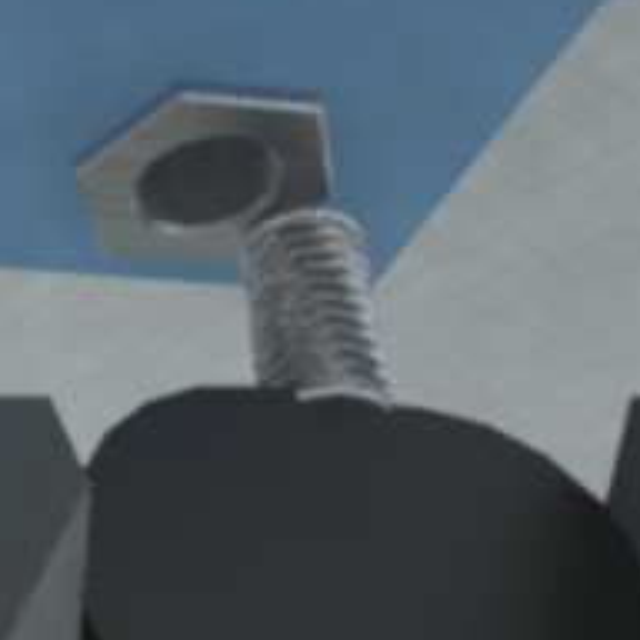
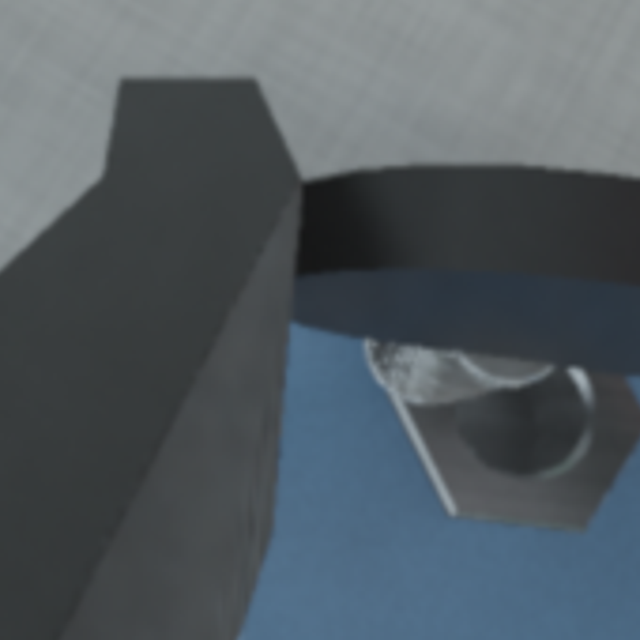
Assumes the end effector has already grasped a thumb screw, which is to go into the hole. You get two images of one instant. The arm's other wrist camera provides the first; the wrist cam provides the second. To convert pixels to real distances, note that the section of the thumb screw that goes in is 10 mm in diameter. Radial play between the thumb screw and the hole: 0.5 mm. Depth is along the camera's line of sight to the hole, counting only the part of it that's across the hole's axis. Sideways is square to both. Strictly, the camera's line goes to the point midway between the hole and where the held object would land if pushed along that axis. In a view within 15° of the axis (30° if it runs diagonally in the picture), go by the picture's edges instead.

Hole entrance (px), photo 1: (205, 188)
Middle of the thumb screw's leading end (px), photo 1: (300, 245)
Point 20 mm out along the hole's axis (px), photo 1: (243, 395)
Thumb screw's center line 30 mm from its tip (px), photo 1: (347, 561)
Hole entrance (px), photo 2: (523, 407)
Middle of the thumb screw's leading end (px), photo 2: (419, 346)
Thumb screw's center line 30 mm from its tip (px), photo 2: (580, 293)
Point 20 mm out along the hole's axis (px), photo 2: (616, 373)
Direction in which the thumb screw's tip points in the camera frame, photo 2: [-0.08, 0.25, 0.97]
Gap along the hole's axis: 2.1 mm
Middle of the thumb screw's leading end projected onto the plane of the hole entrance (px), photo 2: (413, 350)
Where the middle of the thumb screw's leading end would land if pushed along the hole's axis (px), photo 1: (296, 226)
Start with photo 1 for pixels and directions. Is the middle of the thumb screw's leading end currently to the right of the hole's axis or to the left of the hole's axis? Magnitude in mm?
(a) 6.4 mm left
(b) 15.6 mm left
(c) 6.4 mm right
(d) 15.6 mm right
c
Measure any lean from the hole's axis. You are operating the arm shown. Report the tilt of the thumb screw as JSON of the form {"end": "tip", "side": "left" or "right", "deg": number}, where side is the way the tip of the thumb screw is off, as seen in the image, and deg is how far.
{"end": "tip", "side": "right", "deg": 3.0}
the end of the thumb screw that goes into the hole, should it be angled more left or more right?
left
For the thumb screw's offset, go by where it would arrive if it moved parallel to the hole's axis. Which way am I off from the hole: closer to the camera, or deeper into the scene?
Deeper into the scene.
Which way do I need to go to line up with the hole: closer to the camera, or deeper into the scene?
Closer to the camera.
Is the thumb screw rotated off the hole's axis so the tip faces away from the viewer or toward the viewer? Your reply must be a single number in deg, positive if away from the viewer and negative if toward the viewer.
4.2
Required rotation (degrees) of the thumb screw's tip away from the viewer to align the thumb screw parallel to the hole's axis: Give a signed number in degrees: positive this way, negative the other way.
-4.2
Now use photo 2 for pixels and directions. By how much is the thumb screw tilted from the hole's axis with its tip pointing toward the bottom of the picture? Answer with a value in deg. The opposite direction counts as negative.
-4.3
